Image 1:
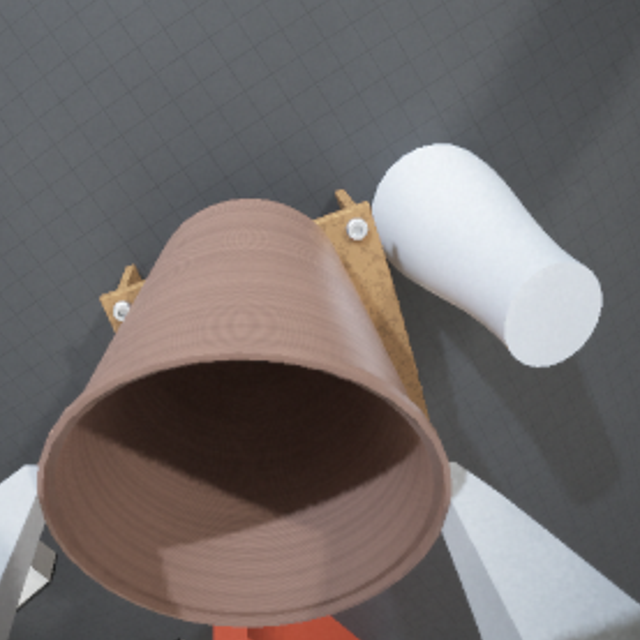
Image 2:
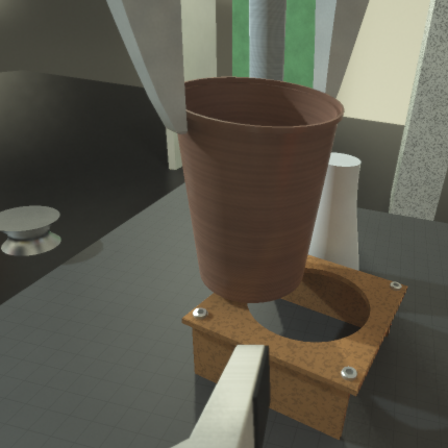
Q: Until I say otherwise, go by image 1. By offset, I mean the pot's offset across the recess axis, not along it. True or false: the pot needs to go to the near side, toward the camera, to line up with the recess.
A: False
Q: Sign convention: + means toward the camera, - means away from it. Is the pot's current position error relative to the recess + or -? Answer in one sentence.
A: The error is +.
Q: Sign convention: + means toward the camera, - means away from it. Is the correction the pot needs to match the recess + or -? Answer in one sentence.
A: The correction is -.
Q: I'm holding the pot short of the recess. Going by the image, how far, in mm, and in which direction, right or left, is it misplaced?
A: 5 mm, left
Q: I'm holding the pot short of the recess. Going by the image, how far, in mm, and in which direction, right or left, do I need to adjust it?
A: 5 mm, right
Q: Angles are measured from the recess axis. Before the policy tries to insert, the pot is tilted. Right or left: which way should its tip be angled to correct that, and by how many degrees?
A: Left, 3.9 degrees
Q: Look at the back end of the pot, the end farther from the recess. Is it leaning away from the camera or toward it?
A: Away
